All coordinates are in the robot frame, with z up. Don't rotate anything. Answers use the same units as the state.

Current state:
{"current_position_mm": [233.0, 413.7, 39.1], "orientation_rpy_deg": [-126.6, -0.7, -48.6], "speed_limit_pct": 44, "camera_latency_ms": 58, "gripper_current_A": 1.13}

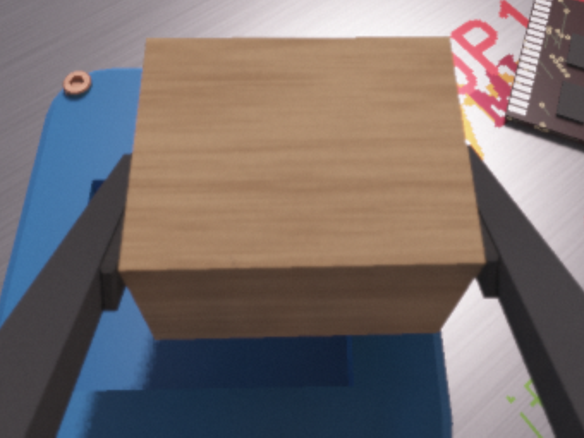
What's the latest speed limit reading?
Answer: 44%
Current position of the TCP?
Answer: [233.0, 413.7, 39.1]
